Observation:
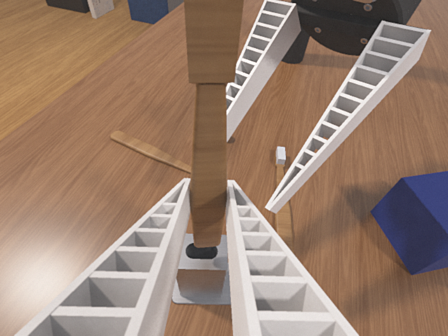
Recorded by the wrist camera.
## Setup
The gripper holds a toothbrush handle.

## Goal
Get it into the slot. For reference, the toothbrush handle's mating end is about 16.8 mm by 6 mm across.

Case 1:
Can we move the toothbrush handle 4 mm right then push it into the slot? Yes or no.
No. That move goes the wrong way. Swing the toothbrush handle's tail end 6° farther from the camera, pivoting on its bottom. Turn it 7° clockwise, as seen from its tail end. Move the toothbrush handle 4 mm left. Then guide it straight in.
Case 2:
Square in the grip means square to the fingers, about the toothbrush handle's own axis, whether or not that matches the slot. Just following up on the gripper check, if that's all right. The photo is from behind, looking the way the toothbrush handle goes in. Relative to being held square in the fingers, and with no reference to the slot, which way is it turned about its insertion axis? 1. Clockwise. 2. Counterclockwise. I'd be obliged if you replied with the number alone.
2
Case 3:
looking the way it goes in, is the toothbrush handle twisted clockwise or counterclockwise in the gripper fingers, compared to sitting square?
counterclockwise
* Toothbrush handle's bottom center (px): [207, 244]
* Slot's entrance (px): [201, 250]
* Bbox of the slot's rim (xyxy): [185, 242, 217, 259]
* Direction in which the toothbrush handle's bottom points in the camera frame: [-0.06, 0.56, 0.82]
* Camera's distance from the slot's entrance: 18.7 cm
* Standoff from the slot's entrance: 14 mm
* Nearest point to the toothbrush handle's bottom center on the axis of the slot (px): [201, 242]
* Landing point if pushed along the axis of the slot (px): [207, 253]
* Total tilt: 6°
